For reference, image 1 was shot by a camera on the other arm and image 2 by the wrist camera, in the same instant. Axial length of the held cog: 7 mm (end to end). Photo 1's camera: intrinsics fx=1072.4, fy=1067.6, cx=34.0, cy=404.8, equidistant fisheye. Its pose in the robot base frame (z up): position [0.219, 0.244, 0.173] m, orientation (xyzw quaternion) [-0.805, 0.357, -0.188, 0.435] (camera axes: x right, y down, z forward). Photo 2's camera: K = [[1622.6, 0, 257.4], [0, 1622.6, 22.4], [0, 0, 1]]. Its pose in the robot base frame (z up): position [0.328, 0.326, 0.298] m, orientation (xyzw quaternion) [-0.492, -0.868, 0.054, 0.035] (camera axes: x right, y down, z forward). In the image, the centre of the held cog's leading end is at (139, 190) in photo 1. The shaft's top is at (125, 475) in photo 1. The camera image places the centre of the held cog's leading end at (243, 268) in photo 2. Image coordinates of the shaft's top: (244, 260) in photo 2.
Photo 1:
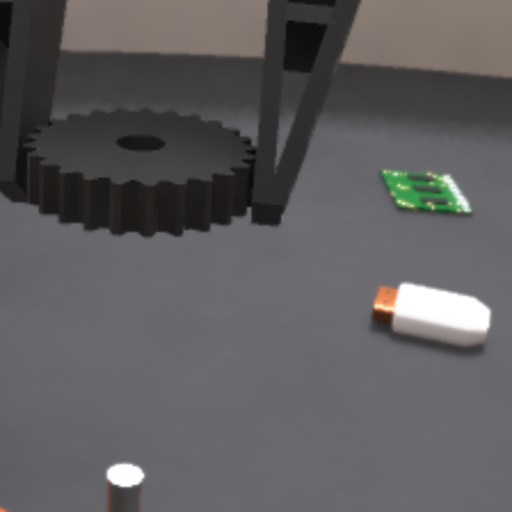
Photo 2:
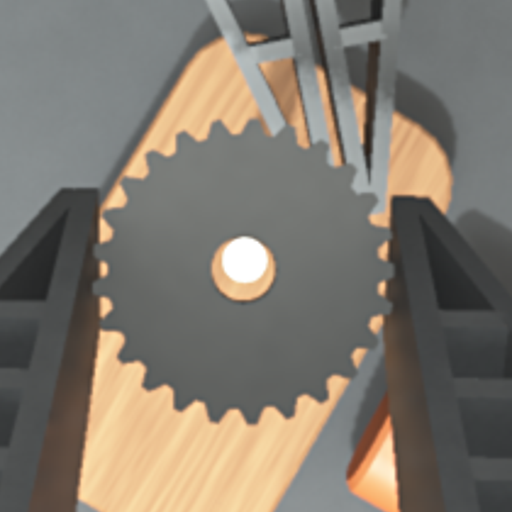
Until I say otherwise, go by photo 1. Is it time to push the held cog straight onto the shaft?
Yes. It's lined up and straight, so push it straight on.

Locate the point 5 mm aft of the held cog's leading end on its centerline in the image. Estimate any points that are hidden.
(140, 157)

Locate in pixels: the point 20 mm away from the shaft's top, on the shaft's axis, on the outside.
(130, 371)

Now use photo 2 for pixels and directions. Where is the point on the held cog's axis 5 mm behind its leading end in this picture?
(243, 269)

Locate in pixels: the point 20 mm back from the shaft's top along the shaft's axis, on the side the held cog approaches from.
(244, 262)

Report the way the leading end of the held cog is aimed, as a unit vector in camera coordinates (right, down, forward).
[-0.01, 0.13, 0.99]

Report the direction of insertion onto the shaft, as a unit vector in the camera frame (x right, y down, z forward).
[-0.01, 0.13, 0.99]

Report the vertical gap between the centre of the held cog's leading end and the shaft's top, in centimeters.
5.00 cm

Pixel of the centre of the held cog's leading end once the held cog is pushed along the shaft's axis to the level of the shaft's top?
(243, 260)

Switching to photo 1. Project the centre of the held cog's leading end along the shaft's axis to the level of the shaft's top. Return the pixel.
(126, 474)
